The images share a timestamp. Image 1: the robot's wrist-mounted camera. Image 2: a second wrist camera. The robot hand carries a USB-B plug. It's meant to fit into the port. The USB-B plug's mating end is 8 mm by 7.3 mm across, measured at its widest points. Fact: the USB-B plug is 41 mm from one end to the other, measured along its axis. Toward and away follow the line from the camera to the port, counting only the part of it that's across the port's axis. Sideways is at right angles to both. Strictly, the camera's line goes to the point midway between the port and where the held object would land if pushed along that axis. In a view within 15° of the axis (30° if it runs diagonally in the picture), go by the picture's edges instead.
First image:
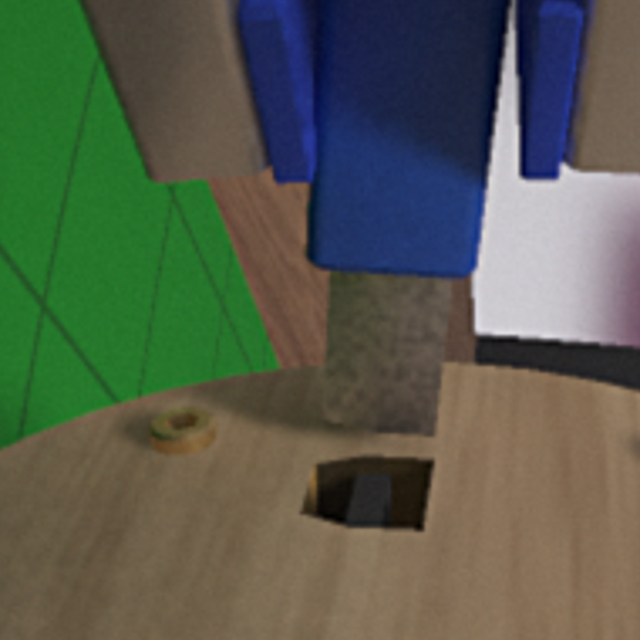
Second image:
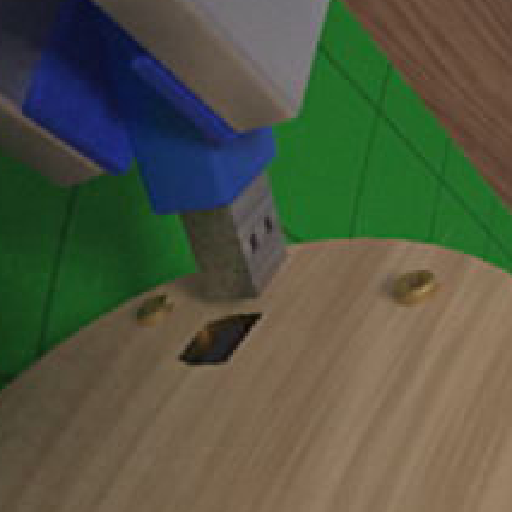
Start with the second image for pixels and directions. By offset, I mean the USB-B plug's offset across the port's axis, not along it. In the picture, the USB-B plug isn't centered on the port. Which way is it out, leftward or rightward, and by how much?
Rightward, 5 mm
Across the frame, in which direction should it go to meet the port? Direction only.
left
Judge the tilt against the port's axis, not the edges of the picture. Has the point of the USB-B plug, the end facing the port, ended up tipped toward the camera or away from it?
Away from it
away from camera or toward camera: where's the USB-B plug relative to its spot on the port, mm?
away from camera, 6 mm
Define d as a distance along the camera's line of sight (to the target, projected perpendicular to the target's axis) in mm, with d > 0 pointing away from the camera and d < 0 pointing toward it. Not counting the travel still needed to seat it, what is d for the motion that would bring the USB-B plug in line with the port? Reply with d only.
-6
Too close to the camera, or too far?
Too far.
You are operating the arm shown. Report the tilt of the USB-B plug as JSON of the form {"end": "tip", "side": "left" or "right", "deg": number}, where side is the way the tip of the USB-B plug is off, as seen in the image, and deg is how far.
{"end": "tip", "side": "left", "deg": 3}
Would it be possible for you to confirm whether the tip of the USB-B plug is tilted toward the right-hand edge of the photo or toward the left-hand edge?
It is tilted toward the left-hand edge.
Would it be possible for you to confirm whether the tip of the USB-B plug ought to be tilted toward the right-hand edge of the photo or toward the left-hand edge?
It ought to be tilted toward the right-hand edge.
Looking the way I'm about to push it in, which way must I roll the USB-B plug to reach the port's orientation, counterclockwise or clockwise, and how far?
Clockwise, 4°.
